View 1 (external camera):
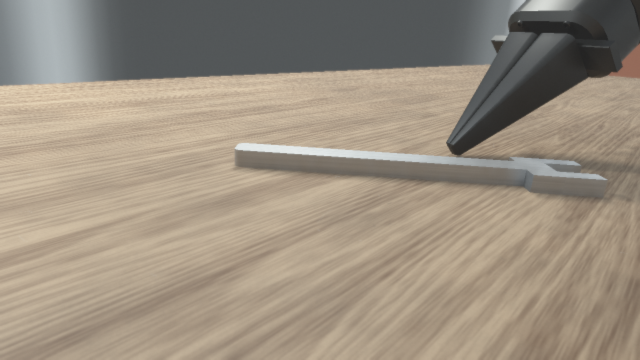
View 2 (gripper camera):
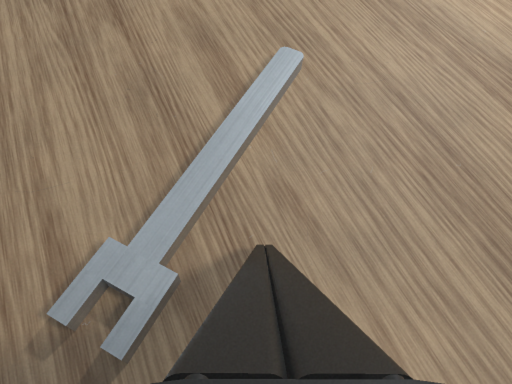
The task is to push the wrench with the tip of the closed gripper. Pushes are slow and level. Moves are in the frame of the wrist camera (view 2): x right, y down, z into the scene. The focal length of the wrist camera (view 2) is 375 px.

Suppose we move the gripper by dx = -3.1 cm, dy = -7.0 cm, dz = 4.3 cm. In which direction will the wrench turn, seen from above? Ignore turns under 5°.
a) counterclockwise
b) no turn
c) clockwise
a

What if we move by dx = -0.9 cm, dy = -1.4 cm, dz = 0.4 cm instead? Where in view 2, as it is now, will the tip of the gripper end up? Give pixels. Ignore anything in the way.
(243, 221)
